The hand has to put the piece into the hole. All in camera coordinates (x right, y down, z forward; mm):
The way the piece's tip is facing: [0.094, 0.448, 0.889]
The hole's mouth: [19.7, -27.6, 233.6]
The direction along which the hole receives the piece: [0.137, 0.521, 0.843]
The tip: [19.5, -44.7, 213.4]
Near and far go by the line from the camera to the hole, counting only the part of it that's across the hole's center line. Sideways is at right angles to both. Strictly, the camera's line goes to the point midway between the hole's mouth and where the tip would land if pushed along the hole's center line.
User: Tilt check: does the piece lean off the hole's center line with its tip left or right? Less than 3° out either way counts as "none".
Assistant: none
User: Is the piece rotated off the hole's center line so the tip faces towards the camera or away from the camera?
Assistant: away
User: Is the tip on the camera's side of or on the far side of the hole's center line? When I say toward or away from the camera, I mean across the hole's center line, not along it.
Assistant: far side
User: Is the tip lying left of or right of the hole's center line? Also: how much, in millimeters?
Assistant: 3.5 mm right
